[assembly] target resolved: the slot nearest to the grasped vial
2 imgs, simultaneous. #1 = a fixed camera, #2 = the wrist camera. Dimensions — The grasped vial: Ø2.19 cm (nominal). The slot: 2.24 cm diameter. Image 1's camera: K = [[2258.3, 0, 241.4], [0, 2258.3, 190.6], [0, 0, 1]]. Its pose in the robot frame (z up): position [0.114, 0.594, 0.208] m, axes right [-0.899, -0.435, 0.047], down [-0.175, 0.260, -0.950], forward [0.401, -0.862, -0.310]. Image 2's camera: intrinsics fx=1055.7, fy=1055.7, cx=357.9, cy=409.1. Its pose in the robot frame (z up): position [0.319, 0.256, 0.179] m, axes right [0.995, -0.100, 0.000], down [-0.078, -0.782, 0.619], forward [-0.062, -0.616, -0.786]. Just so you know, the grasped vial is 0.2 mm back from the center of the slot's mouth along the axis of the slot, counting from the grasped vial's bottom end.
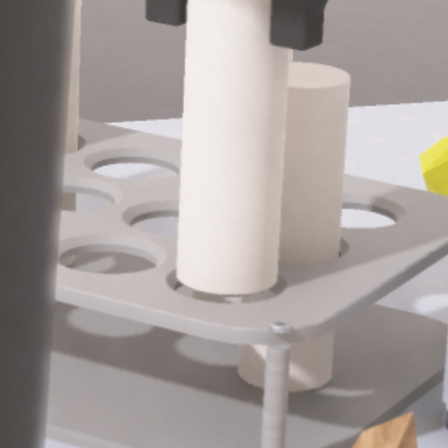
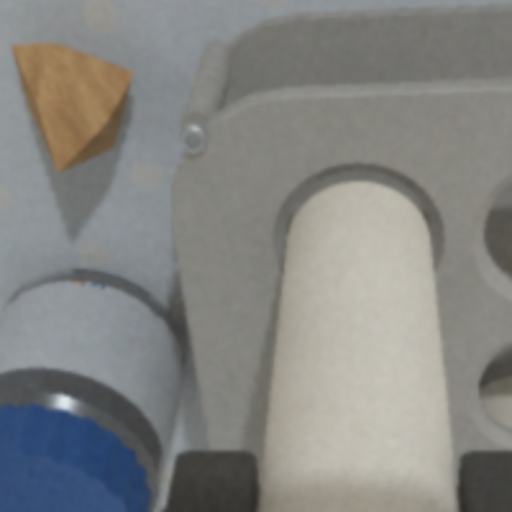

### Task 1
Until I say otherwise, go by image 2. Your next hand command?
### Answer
It's lined up and straight, so slide it straight in.
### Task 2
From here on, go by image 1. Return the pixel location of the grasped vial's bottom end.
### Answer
(226, 280)
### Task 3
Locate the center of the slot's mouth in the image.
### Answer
(226, 281)
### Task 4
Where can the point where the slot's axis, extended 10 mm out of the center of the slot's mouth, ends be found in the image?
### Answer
(228, 238)
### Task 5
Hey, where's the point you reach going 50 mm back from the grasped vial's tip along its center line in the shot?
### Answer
(237, 58)
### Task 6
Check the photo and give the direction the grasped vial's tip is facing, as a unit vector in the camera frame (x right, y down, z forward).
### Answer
[-0.05, 0.95, 0.31]
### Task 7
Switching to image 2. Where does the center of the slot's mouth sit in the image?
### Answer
(358, 243)
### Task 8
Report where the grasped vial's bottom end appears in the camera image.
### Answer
(358, 244)
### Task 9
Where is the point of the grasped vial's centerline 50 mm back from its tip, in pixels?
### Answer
(358, 457)
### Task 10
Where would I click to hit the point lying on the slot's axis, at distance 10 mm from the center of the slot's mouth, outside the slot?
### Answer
(358, 276)
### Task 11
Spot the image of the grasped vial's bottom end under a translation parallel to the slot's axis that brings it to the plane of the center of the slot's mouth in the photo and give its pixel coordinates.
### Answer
(358, 243)
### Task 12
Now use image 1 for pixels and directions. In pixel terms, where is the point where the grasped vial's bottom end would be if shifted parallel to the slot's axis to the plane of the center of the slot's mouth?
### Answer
(226, 281)
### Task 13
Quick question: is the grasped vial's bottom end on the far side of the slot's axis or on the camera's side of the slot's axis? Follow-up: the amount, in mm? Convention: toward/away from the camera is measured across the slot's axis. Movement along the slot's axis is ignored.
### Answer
0 mm
